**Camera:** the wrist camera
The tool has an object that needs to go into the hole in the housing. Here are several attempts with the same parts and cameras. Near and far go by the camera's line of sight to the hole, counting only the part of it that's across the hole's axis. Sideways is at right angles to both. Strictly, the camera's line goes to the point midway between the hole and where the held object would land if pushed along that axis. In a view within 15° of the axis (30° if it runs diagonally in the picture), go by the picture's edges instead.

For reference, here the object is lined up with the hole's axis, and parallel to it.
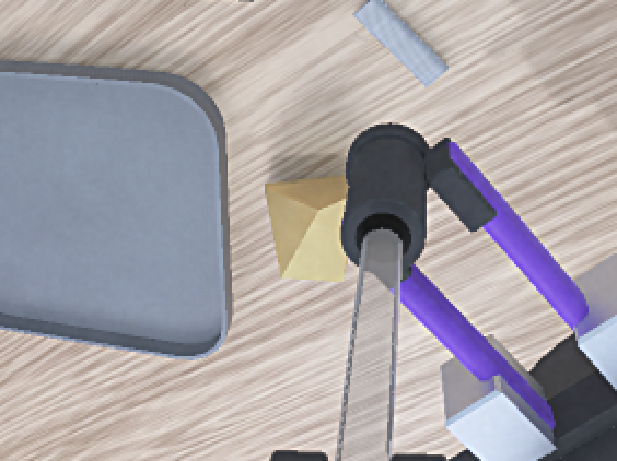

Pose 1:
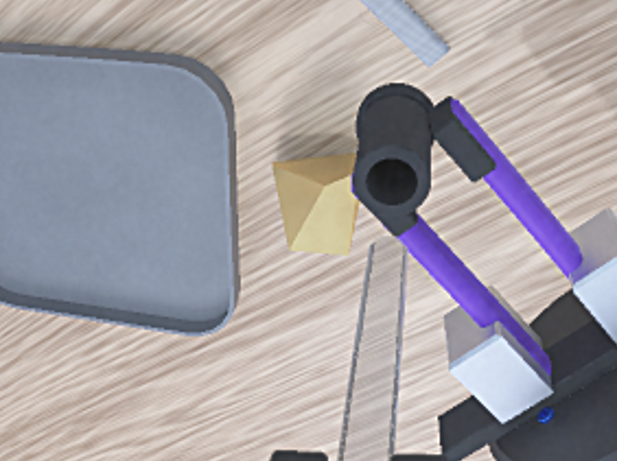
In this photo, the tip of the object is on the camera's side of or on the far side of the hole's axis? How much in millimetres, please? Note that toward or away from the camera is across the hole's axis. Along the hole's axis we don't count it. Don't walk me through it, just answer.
far side, 4.4 mm
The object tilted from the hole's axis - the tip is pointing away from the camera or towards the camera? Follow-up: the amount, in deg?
away, 1 deg
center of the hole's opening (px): (391, 182)
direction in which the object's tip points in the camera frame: [0.03, -0.53, 0.85]

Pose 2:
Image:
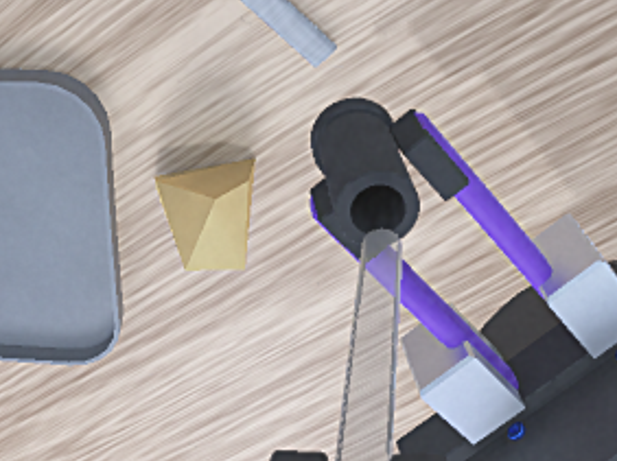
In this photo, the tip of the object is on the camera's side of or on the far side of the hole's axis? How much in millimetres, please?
far side, 4.4 mm
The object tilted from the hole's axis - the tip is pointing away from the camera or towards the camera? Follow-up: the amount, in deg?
away, 4 deg
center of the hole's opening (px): (378, 210)
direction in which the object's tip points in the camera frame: [0.01, -0.55, 0.84]

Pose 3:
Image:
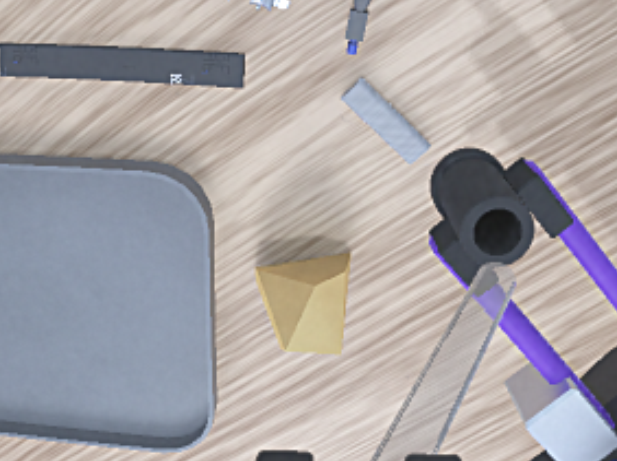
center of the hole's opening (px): (497, 232)
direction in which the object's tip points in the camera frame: [0.28, -0.46, 0.84]

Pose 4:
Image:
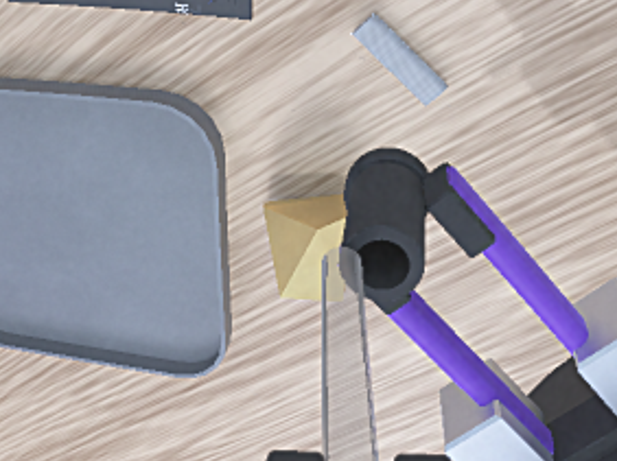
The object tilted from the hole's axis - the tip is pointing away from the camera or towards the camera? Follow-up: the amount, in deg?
away, 3 deg
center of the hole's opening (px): (381, 265)
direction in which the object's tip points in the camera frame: [-0.09, -0.50, 0.86]

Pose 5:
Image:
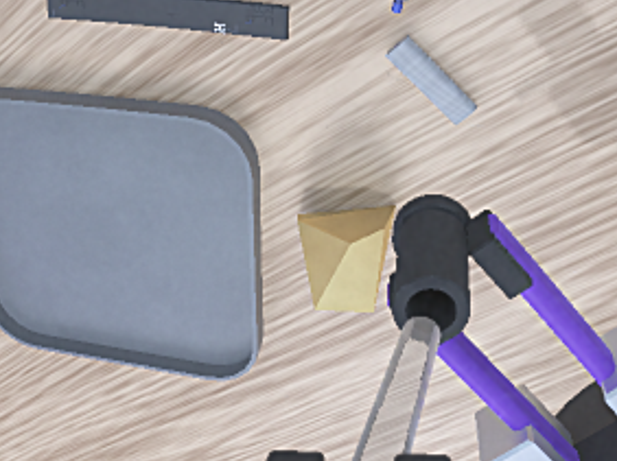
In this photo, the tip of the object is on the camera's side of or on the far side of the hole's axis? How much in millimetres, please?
camera's side, 2.4 mm
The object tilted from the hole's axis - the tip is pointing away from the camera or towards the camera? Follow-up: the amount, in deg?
away, 15 deg
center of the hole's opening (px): (431, 311)
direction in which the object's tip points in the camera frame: [0.11, -0.32, 0.94]

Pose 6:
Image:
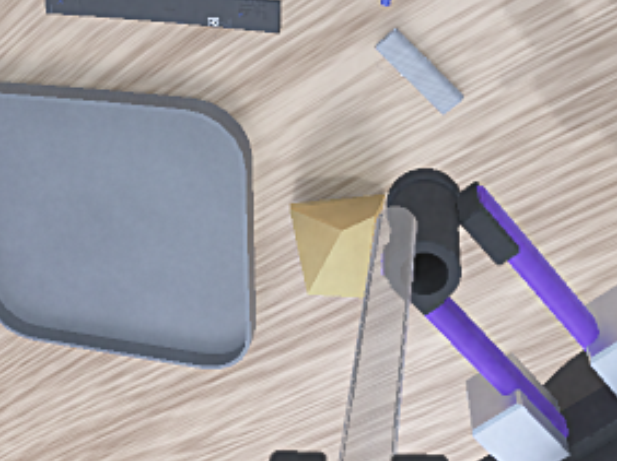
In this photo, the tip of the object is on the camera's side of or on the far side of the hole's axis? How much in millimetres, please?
camera's side, 23.6 mm
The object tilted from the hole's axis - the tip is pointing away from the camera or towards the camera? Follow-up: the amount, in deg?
towards, 4 deg
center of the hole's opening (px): (424, 274)
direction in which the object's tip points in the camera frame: [0.05, -0.60, 0.80]

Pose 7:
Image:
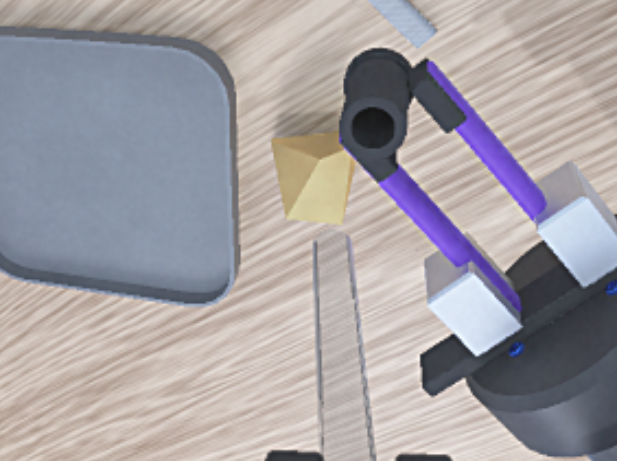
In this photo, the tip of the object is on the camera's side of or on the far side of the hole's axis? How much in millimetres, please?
far side, 3.6 mm
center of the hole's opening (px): (372, 128)
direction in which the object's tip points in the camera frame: [-0.10, -0.55, 0.83]
